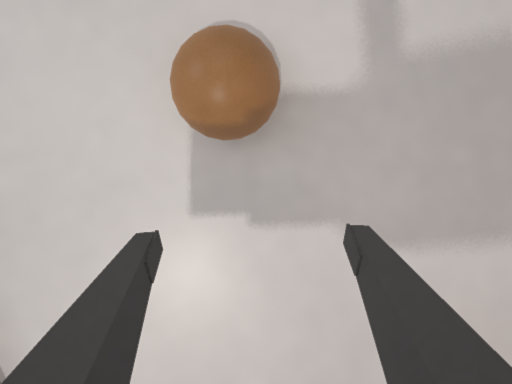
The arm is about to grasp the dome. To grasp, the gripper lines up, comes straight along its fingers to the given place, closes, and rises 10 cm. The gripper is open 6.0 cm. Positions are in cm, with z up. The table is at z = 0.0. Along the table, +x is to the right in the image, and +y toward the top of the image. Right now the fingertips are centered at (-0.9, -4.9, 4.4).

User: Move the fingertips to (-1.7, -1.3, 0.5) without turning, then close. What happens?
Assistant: A finger catches its edge, and pushes it aside.

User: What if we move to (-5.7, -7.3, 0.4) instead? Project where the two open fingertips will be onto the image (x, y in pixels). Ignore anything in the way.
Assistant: (82, 262) and (214, 257)
